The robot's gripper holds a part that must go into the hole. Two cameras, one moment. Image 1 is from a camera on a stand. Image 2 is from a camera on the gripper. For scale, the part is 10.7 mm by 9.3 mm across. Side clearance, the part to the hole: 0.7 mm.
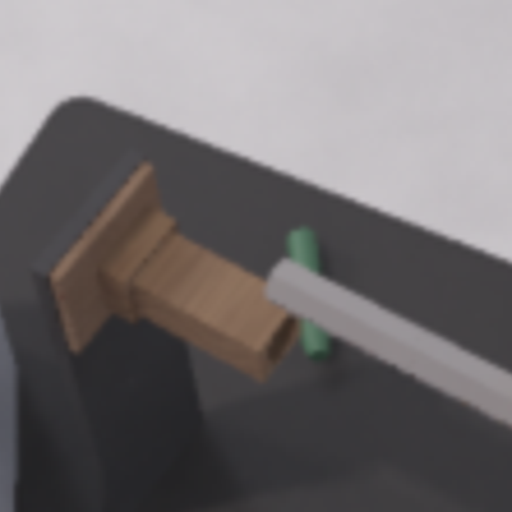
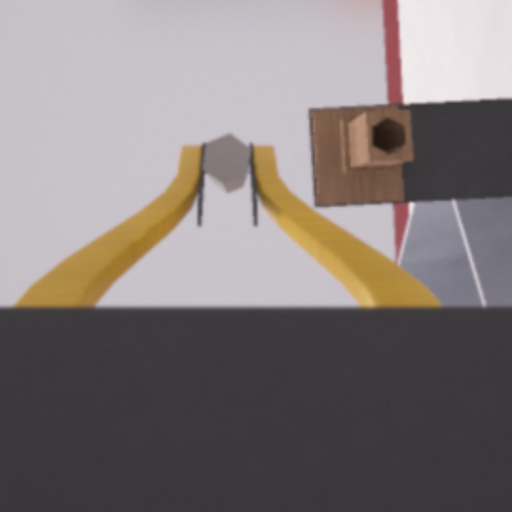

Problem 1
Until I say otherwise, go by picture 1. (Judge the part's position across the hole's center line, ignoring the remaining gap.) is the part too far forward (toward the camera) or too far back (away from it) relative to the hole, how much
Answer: too far forward, 52.7 mm

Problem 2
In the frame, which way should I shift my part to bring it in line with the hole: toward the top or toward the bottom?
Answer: bottom

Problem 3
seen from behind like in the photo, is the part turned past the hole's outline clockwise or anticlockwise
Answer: clockwise
